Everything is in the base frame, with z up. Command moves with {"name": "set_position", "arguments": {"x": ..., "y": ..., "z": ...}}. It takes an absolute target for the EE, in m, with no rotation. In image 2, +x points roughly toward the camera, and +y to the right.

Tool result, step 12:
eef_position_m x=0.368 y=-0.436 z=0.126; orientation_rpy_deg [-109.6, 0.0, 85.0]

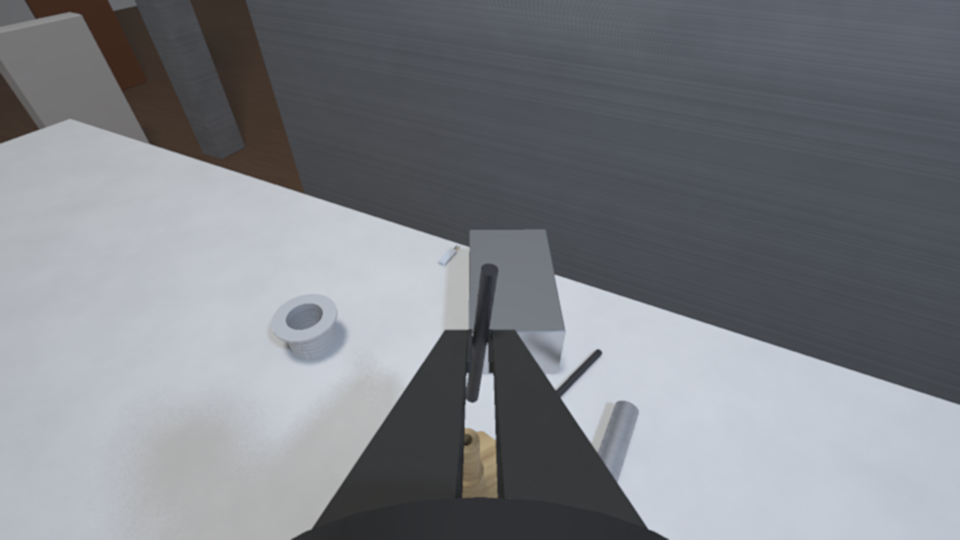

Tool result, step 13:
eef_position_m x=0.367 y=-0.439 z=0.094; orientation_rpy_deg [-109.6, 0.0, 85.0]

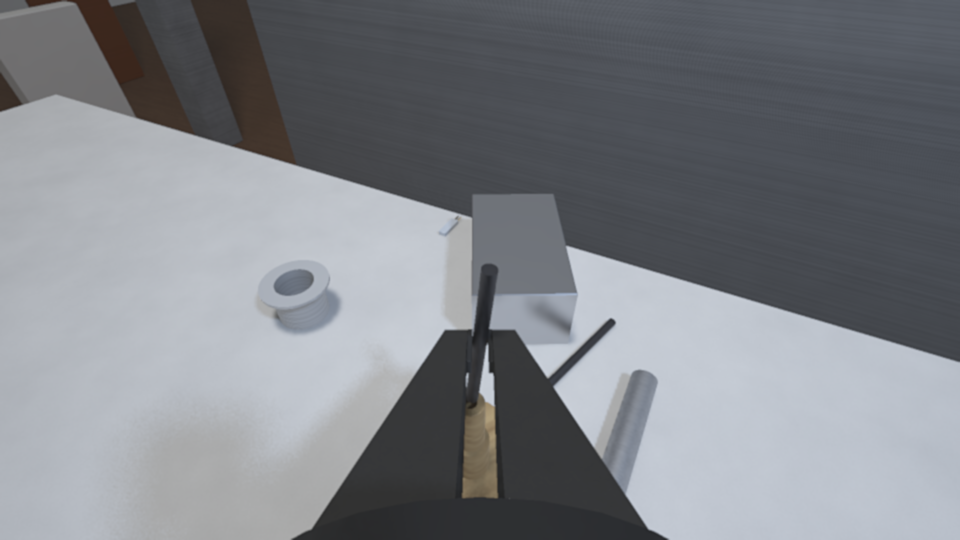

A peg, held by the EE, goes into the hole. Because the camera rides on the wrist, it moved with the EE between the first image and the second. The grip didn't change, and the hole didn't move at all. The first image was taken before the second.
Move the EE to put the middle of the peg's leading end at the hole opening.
{"name": "set_position", "arguments": {"x": 0.368, "y": -0.440, "z": 0.091}}
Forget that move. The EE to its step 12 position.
{"name": "set_position", "arguments": {"x": 0.368, "y": -0.436, "z": 0.126}}
